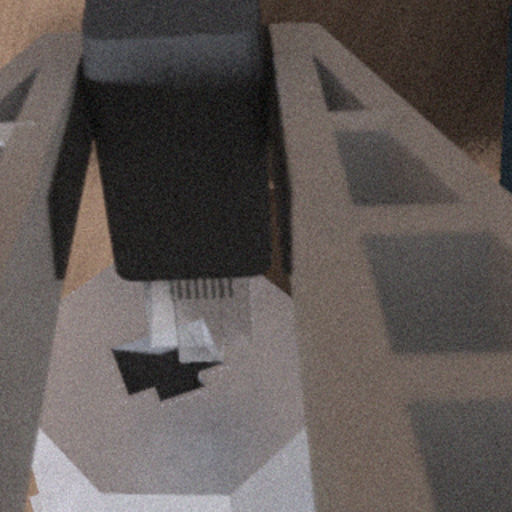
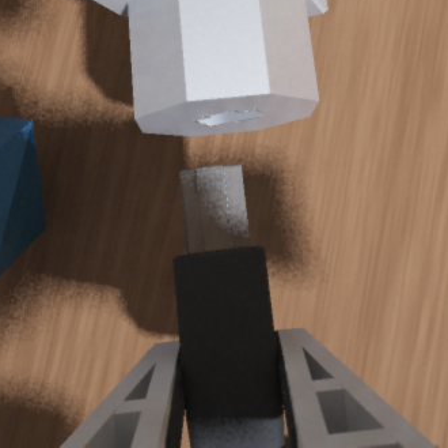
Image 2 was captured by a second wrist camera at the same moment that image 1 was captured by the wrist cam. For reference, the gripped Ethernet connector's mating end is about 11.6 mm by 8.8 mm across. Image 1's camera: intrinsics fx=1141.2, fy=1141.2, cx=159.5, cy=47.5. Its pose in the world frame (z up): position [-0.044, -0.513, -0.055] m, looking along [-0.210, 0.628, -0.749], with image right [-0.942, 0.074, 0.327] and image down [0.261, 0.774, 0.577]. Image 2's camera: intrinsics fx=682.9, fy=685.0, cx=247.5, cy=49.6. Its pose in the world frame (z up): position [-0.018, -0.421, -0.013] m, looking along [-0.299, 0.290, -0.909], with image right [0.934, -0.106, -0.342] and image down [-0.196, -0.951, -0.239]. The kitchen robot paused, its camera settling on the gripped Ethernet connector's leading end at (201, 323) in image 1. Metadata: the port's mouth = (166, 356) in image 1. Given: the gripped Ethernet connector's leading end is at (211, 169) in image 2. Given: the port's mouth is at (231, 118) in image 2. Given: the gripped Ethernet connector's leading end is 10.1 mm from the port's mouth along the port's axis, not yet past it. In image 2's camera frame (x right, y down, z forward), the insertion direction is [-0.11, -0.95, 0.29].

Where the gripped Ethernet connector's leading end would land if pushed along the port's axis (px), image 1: (206, 375)
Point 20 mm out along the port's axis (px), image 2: (241, 220)
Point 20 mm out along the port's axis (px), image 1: (154, 249)
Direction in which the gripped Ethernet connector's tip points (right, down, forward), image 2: [-0.12, -0.96, 0.27]
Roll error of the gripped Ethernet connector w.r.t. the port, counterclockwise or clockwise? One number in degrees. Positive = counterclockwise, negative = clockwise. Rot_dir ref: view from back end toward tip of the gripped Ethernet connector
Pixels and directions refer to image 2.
-20
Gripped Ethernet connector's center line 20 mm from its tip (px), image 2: (222, 278)
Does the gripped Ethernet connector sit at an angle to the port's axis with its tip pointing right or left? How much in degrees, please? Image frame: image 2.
1° left
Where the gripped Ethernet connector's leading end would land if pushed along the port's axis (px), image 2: (206, 117)
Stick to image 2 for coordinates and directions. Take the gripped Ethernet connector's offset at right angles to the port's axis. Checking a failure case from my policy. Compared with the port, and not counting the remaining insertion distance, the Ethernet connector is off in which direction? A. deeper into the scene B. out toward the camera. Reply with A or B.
B
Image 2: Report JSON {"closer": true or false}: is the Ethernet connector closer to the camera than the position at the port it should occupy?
{"closer": true}
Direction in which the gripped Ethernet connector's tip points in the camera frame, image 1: [0.08, 0.79, 0.61]
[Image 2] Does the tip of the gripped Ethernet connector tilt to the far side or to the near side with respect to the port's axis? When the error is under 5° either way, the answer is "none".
none
